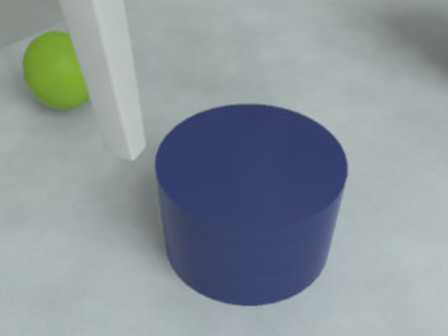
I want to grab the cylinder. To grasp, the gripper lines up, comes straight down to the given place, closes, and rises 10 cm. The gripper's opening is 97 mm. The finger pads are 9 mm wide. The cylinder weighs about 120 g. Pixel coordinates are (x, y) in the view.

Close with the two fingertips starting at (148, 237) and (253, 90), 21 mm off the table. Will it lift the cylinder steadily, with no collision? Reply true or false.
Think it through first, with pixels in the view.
Way in: clear.
The fingers overlap it by 18 mm from their tips.
They only catch its edge, so the first finger pushes it aside.
Answer: false
